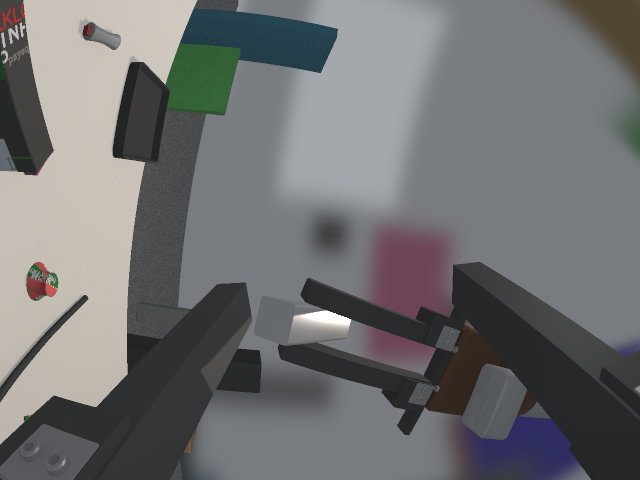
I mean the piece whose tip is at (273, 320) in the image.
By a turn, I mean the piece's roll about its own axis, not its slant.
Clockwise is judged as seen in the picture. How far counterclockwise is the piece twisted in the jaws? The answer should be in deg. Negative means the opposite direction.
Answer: 11
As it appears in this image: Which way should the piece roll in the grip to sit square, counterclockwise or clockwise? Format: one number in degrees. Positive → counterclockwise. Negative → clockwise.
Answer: -11
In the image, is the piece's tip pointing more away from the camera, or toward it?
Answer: Toward
